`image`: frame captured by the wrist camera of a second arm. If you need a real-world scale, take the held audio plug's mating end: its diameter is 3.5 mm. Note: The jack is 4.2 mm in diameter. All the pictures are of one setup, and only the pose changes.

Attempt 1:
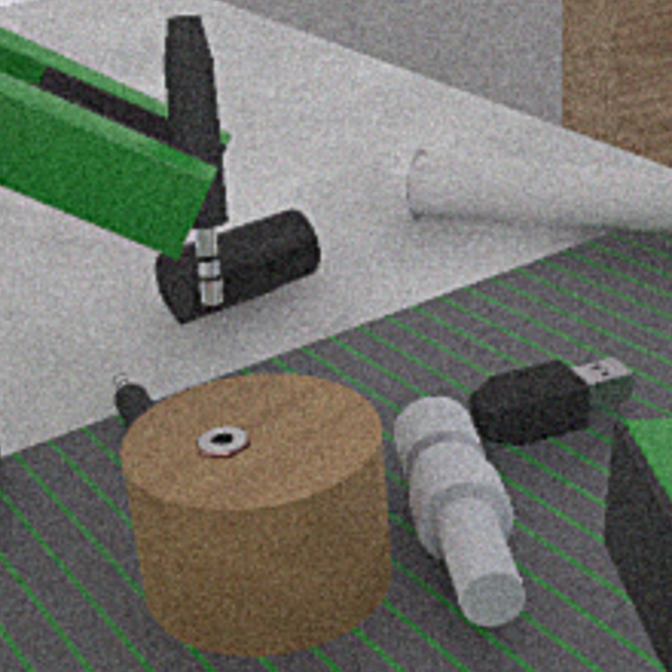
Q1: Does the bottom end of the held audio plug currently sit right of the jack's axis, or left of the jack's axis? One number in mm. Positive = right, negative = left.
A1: 1.4
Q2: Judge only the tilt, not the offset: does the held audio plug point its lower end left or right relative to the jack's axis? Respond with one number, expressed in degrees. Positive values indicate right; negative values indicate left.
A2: -2
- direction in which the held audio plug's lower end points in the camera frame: [0.08, 0.93, 0.36]

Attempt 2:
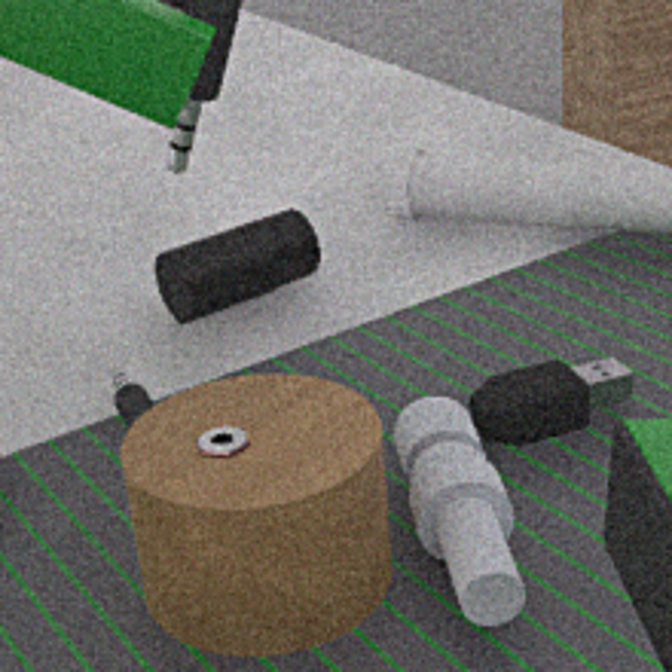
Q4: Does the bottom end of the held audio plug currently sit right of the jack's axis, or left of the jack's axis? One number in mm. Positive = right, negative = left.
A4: -1.7
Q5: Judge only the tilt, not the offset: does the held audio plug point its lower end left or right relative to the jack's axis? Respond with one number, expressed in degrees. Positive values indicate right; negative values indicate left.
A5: -18
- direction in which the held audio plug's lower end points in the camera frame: [-0.23, 0.80, 0.56]

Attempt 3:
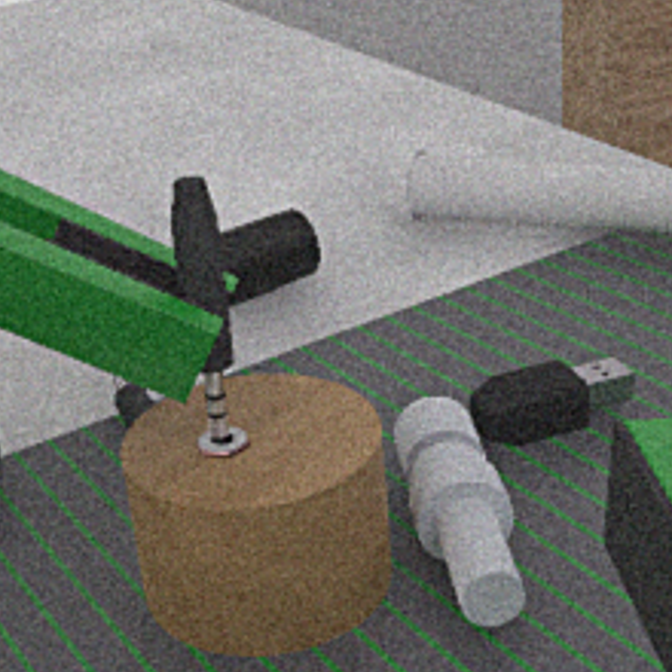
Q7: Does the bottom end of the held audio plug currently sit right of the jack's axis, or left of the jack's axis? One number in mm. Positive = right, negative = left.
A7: -0.3
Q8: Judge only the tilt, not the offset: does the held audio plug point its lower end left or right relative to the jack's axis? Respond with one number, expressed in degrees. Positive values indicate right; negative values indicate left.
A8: -1
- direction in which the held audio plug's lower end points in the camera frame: [0.10, 0.91, 0.40]

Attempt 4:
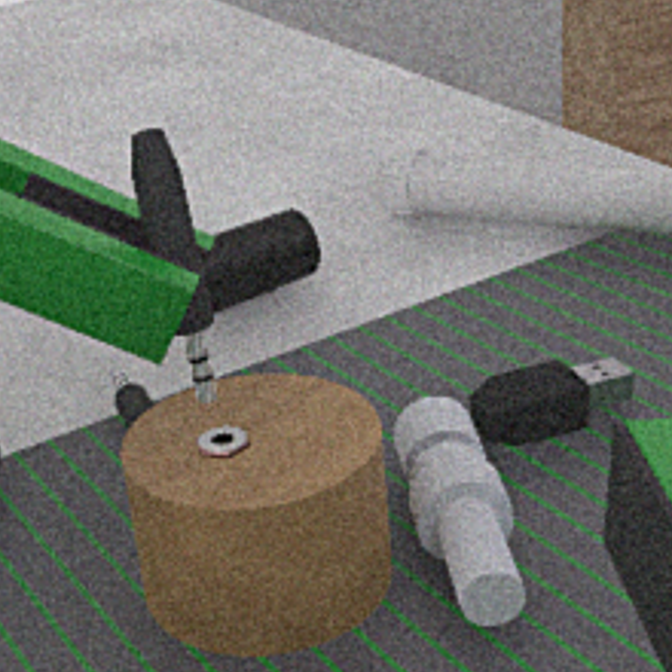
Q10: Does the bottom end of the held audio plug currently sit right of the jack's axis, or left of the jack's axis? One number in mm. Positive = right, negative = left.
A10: -1.6
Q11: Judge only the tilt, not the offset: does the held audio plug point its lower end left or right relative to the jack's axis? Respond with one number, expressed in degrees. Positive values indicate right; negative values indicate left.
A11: 5
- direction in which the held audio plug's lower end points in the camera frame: [0.19, 0.90, 0.40]

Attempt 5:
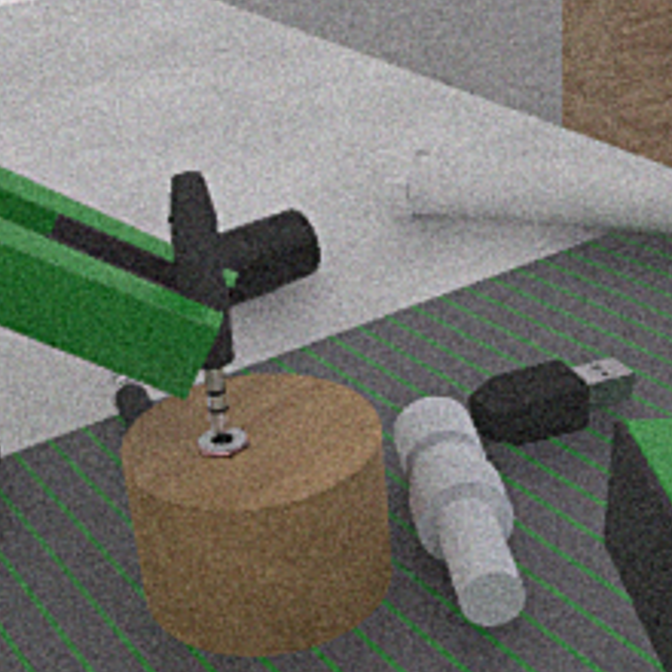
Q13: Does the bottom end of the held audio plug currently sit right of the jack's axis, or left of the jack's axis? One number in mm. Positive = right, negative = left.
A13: 0.0
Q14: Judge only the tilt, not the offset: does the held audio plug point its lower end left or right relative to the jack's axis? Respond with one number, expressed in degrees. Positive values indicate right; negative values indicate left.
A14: 0
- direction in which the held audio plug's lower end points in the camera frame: [0.10, 0.89, 0.44]

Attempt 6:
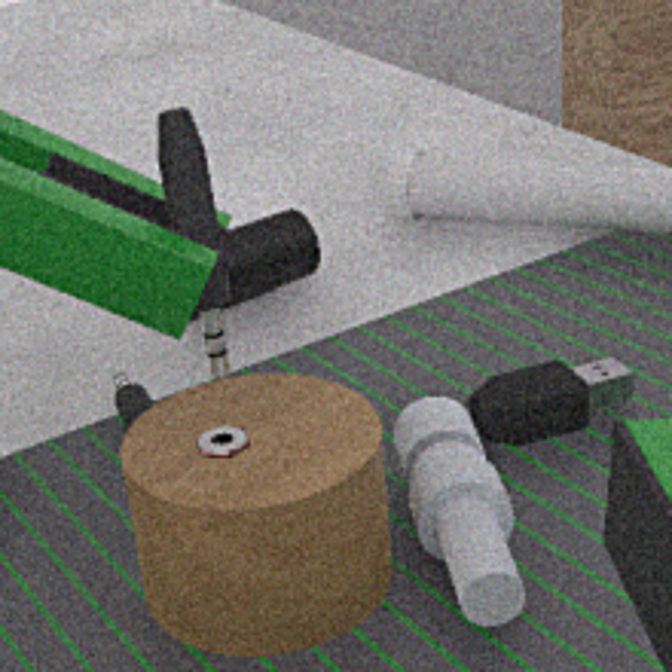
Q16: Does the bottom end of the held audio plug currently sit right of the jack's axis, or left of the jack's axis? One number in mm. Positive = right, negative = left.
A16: 1.2
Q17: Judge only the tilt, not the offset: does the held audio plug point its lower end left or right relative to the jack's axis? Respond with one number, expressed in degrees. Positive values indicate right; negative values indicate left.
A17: 2
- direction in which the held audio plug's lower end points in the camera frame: [0.15, 0.90, 0.41]

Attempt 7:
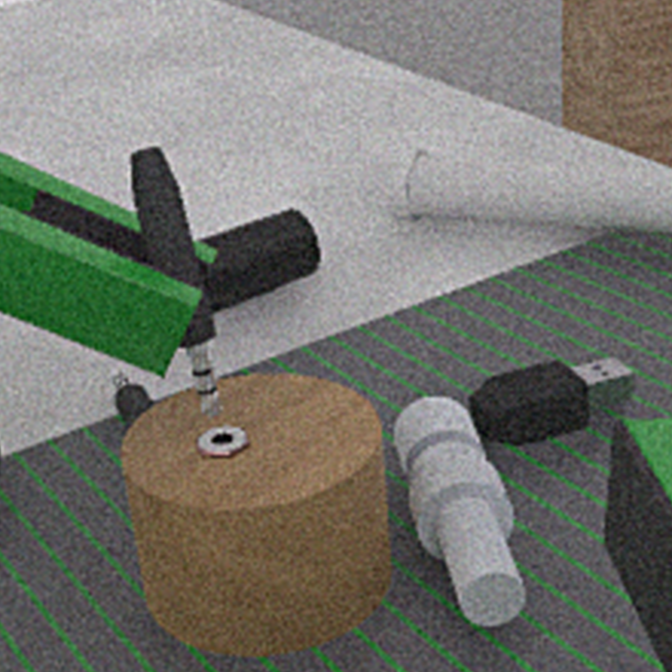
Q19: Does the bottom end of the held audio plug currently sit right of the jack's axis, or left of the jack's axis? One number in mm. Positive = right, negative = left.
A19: -1.0
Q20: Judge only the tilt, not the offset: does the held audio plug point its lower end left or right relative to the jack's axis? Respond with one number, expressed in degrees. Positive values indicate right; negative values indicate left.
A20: 6
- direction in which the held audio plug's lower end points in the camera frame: [0.22, 0.92, 0.31]

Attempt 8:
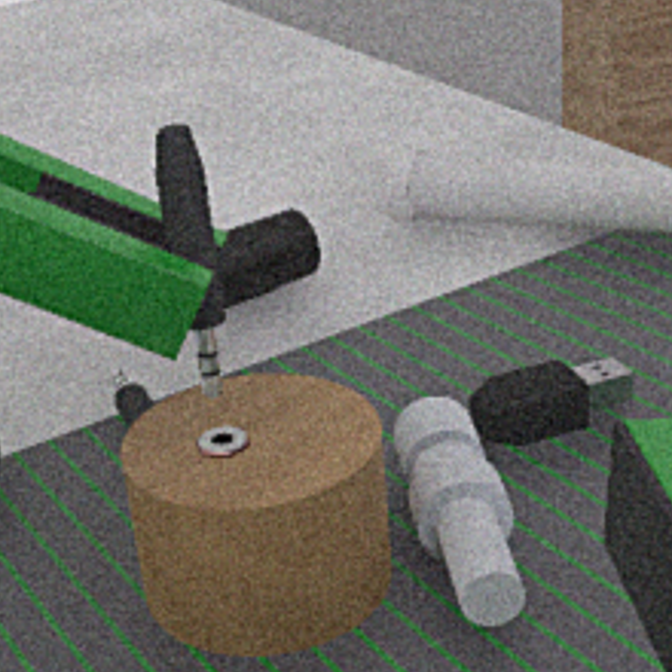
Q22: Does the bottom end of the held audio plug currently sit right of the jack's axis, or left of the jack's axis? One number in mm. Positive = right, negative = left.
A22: -0.5
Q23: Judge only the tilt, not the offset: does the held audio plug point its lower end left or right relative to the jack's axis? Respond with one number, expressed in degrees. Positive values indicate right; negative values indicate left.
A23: 1
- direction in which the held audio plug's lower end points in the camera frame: [0.12, 0.90, 0.42]
